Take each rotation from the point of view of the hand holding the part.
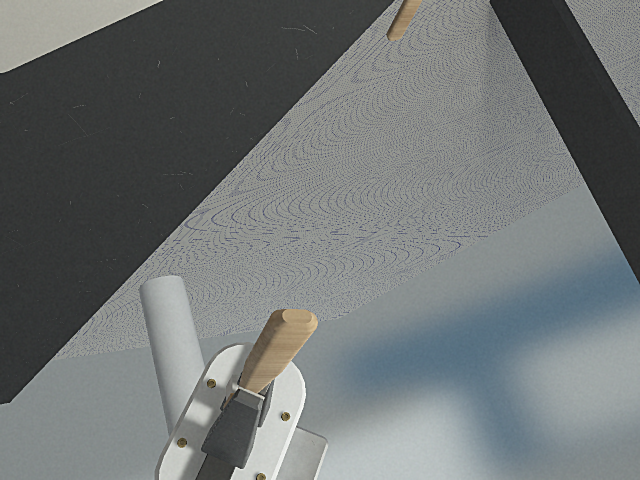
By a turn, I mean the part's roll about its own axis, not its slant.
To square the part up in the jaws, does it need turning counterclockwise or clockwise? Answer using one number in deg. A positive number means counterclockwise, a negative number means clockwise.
25
